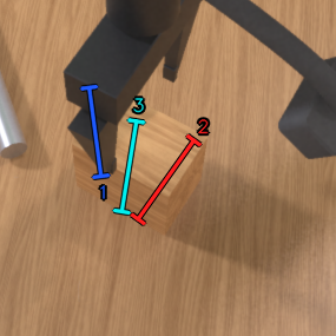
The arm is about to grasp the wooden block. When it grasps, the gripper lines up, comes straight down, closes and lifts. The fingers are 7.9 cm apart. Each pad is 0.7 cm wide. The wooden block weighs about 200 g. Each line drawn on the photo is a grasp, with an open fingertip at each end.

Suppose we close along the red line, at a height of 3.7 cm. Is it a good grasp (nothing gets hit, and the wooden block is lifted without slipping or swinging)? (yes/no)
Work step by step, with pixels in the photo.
Open fingertips: [138, 219] and [193, 140]
Way in: clear.
The fingers overlap it by 3.4 cm from their tips.
Width at the pads: 5.6 cm
Once gripped, the pads press on it head-on.
Weight: about 200 g
Center of mass: [139, 162], 2.5 cm horizontally from the middle of where it's gripped
The pads can hold that.
Answer: yes
